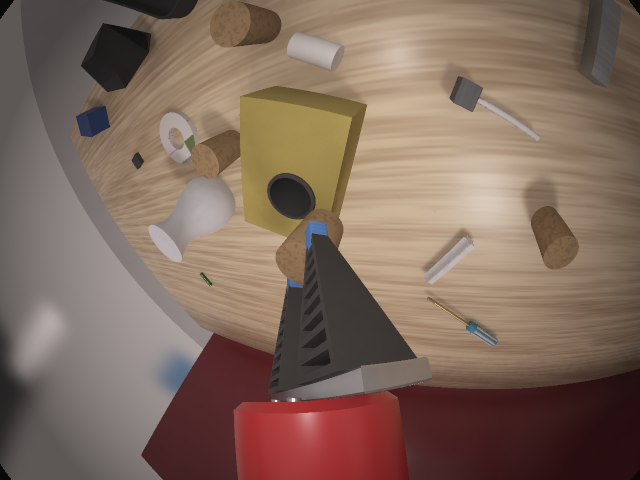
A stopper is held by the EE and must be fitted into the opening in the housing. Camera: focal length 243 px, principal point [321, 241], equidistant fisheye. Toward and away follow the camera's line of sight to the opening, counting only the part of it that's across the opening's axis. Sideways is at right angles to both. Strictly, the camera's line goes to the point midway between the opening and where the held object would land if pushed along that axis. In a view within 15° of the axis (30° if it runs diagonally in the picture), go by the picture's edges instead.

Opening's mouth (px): [289, 198]
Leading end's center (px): [323, 226]
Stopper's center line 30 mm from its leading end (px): [306, 256]
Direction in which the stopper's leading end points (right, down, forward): [0.32, -0.58, 0.75]
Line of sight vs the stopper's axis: 38°
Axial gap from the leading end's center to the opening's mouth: 2.9 mm
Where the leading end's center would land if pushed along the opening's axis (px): [325, 224]
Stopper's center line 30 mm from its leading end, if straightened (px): [305, 260]
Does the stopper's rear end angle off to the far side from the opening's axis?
No
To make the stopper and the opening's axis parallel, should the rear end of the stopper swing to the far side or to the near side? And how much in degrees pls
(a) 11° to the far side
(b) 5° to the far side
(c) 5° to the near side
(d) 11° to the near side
b
